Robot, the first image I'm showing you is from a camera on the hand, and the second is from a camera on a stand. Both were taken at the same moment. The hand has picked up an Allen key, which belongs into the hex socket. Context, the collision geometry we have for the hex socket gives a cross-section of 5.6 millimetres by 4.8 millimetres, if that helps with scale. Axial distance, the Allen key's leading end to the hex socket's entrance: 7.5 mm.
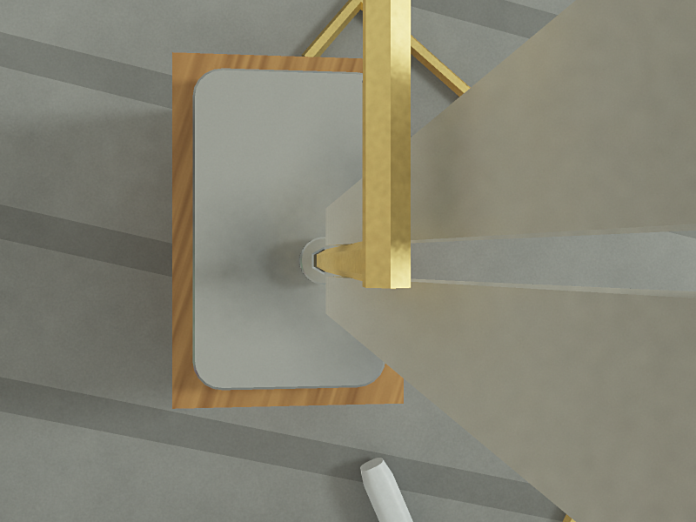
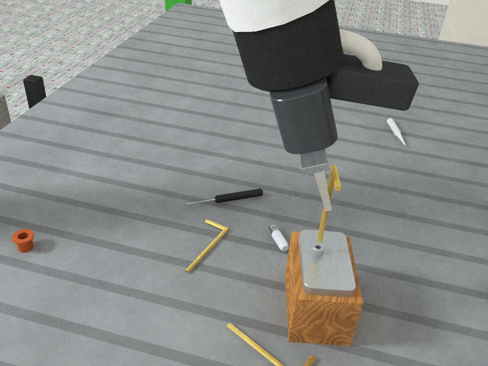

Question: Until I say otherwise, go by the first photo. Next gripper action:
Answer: It's lined up and straight, so slide it straight in.
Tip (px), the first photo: [326, 260]
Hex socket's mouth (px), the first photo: [324, 260]
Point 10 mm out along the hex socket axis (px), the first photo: [327, 260]
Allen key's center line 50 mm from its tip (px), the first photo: [351, 261]
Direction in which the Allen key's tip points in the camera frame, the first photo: [-0.11, 0.00, 0.99]
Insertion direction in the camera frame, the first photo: [-0.10, 0.00, 0.99]
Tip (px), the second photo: [319, 240]
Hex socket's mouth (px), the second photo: [318, 246]
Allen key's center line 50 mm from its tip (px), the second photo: [328, 198]
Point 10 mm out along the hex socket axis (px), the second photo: [320, 238]
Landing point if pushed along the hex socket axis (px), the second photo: [318, 246]
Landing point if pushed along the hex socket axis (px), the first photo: [324, 260]
